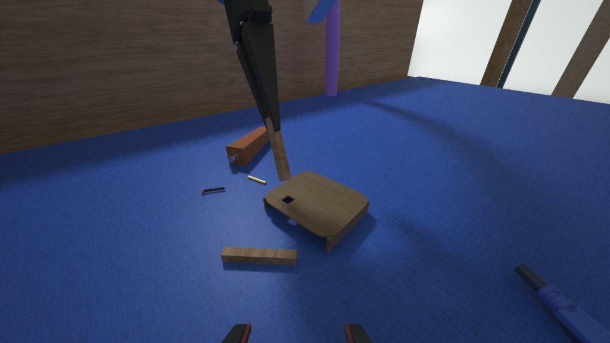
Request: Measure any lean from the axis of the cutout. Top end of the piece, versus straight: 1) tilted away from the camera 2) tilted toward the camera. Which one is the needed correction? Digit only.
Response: 2
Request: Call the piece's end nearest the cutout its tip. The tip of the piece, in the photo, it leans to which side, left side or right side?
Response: right
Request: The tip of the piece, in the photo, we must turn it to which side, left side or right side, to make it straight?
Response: left
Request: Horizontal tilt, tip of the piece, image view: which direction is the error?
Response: Right
